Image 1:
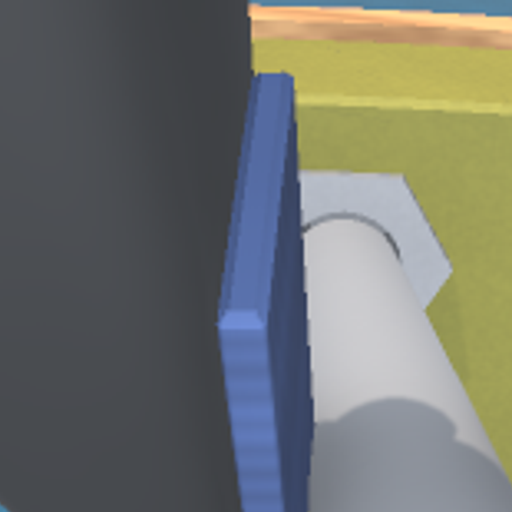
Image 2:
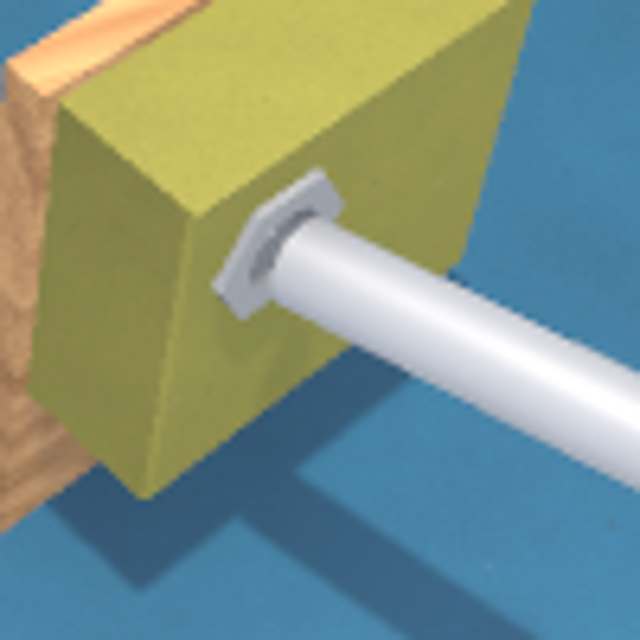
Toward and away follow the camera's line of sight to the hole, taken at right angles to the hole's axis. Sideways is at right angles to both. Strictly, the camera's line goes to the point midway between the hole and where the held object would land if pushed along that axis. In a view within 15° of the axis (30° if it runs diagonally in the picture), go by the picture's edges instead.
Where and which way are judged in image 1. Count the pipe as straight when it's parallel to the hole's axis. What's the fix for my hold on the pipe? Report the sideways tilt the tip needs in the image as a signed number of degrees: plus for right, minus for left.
5°

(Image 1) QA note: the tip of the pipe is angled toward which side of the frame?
Left

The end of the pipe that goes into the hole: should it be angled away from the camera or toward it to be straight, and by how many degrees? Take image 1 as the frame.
Toward the camera, 12°

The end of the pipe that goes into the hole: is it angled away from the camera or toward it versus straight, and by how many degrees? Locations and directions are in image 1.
Away from the camera, 12°
